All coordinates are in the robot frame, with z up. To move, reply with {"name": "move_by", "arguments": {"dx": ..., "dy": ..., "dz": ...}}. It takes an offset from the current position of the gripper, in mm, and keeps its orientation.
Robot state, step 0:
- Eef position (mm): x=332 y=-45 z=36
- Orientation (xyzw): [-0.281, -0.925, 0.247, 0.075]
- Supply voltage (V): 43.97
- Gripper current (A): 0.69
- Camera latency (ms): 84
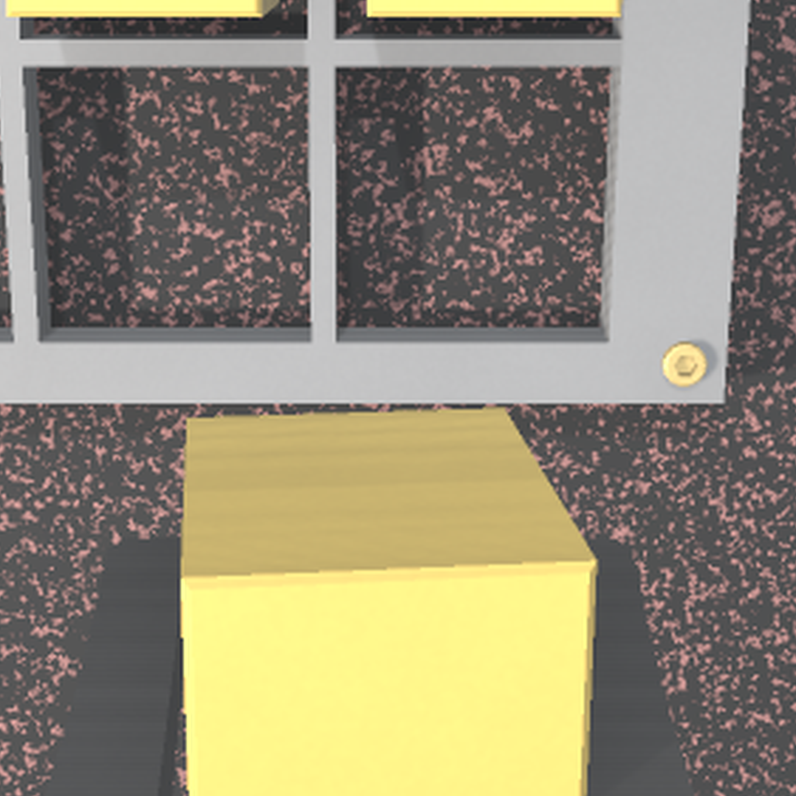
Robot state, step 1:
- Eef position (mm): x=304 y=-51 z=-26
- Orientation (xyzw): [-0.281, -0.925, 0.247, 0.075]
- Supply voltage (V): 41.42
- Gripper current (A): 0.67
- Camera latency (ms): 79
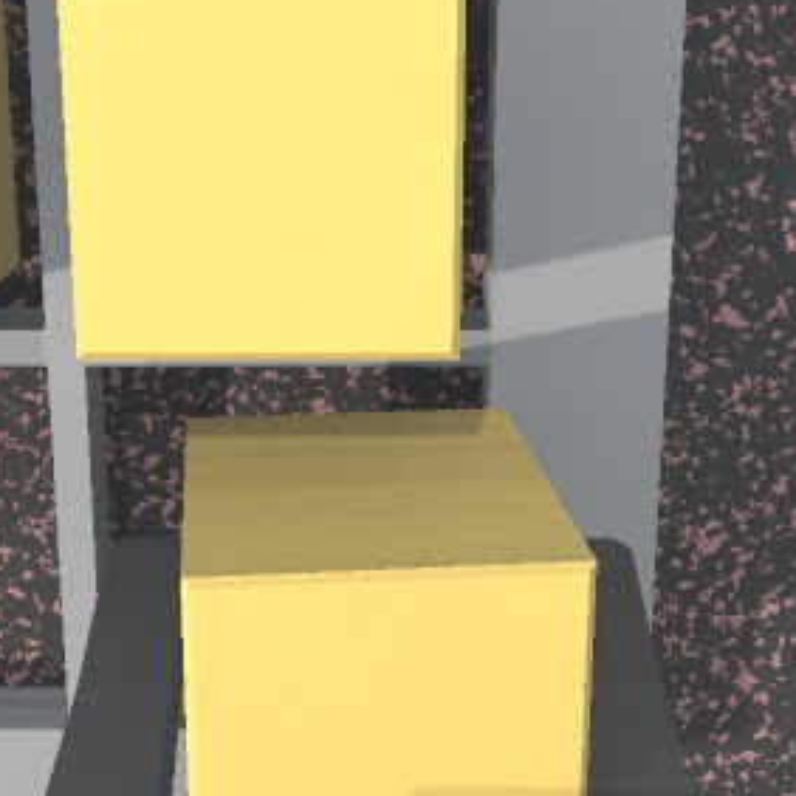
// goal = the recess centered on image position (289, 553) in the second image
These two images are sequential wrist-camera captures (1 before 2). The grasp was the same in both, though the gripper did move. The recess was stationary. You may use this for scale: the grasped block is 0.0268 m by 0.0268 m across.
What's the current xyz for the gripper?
x=304 y=-51 z=-26
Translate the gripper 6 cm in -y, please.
{"name": "move_by", "arguments": {"dx": 0, "dy": -60, "dz": 0}}
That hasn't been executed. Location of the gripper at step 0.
x=332 y=-45 z=36
